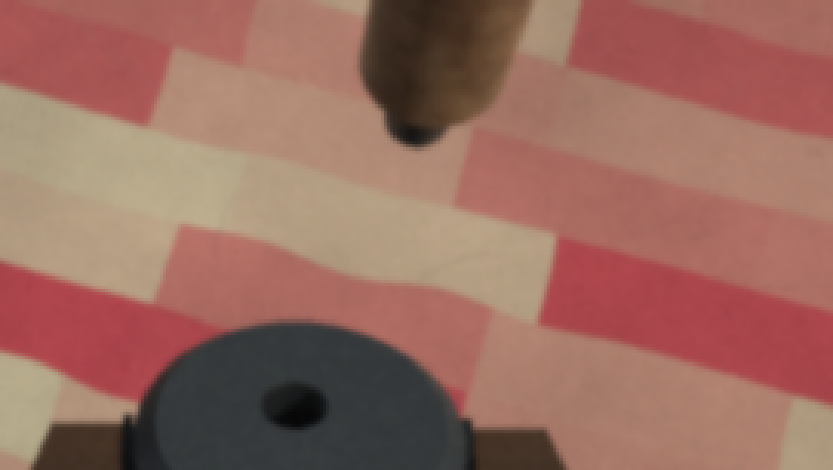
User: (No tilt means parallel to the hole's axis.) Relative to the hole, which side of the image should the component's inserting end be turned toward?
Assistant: Right
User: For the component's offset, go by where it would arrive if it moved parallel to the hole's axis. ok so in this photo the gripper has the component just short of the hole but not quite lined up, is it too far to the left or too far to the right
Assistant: too far to the right
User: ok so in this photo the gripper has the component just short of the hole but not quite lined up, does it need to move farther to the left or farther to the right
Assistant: farther to the left
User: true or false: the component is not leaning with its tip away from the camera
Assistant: false
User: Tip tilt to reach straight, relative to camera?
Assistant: 20.5° toward the camera.
